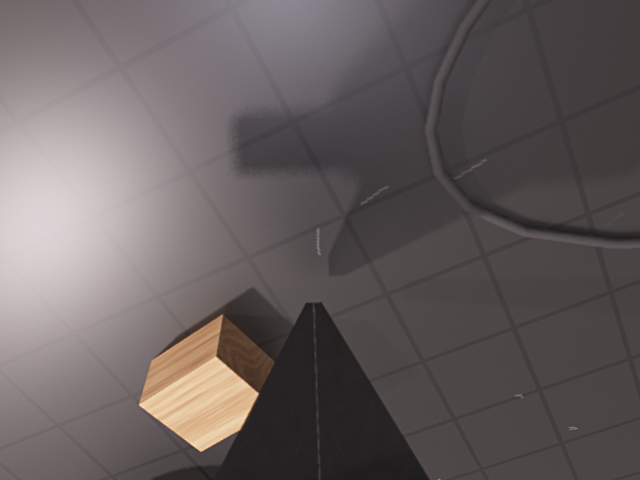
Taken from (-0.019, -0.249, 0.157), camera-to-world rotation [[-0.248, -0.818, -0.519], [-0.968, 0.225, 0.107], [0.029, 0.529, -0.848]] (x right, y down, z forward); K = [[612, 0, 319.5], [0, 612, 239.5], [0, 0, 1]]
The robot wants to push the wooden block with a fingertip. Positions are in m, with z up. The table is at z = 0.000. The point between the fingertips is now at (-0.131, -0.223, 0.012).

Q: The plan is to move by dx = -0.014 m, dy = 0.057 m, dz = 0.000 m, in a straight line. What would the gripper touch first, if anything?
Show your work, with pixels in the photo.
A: Path of the gripper's tip: (313, 310) to (153, 381)
Height above the table: 0.012 m to 0.012 m
After 0.025 m, a finger hits the wooden block at (228, 369).
Answer: The wooden block

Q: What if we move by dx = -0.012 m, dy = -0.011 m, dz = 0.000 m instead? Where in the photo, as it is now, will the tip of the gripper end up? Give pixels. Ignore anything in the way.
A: (358, 331)
